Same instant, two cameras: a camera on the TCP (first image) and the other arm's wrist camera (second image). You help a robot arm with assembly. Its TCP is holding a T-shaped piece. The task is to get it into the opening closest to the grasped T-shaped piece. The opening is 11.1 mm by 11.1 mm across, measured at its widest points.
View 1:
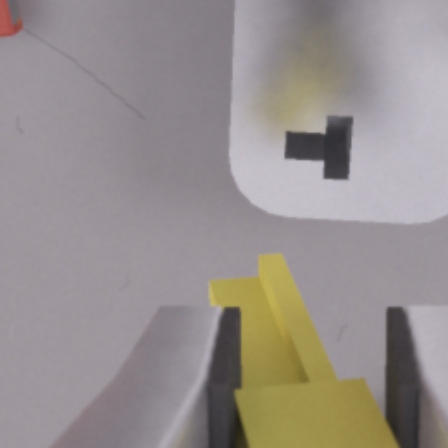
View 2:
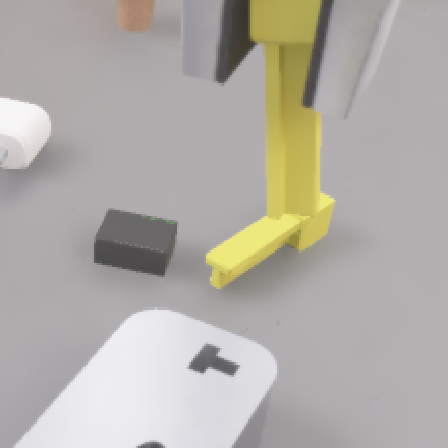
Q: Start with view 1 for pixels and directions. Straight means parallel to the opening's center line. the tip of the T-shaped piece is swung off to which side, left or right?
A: left

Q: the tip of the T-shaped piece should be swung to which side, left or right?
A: right

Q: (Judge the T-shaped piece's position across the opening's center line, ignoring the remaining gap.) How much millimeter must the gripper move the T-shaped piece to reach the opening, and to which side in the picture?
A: 9 mm to the right

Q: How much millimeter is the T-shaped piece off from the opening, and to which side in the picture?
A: 9 mm to the left

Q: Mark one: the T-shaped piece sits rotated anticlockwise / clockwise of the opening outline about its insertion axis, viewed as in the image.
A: anticlockwise

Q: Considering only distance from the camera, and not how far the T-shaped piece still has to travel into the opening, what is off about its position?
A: It is too far from the camera

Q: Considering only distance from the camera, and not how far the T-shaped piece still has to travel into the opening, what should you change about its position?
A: Move it closer to the camera

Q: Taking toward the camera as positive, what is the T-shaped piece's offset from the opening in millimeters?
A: -8 mm
